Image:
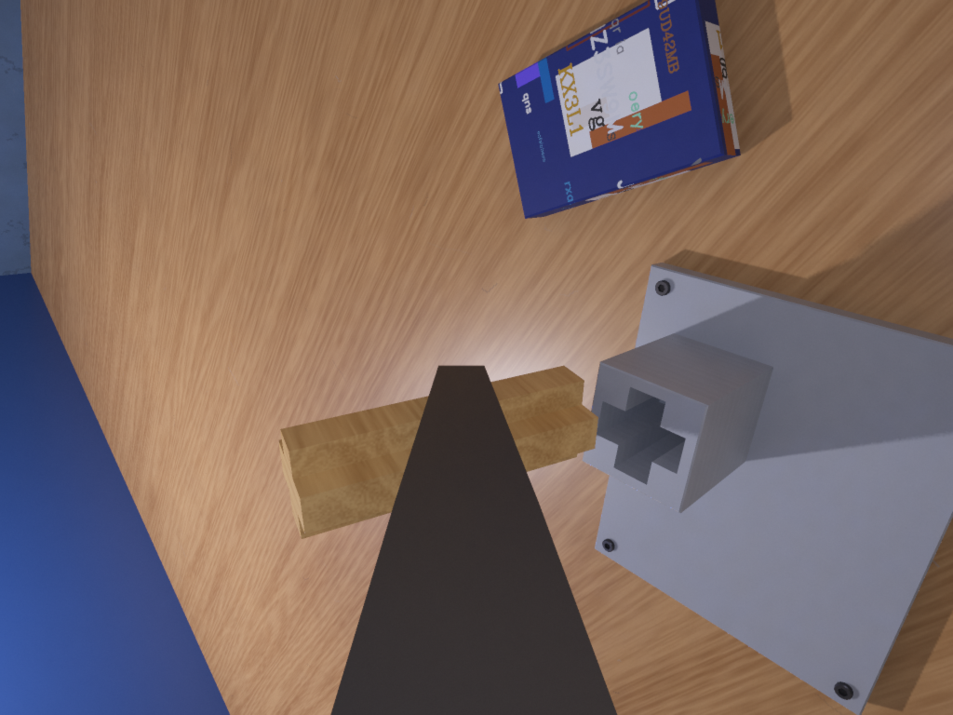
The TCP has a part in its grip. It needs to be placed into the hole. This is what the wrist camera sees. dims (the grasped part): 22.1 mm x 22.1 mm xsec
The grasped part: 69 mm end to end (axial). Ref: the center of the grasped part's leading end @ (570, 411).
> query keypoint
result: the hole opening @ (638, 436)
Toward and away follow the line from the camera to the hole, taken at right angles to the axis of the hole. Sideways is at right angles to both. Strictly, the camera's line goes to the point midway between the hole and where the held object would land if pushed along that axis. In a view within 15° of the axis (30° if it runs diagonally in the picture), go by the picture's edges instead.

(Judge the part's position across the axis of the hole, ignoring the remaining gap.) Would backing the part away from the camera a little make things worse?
Yes
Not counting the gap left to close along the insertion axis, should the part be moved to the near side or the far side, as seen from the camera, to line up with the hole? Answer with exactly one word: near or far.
near
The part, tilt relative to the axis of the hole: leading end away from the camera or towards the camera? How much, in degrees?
17° towards
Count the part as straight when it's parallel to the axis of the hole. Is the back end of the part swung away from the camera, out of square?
Yes
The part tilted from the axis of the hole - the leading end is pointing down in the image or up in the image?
Down
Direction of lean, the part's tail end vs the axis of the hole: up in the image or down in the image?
Up
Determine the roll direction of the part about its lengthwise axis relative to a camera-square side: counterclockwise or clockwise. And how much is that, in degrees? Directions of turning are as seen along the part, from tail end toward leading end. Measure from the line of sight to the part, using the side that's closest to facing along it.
36° clockwise
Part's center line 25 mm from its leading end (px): (482, 434)
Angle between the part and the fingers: 66°
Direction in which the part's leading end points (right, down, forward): [0.90, -0.18, 0.40]
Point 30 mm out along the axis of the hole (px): (563, 478)
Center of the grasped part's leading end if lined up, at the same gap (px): (624, 444)
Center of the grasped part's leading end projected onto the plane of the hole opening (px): (585, 404)
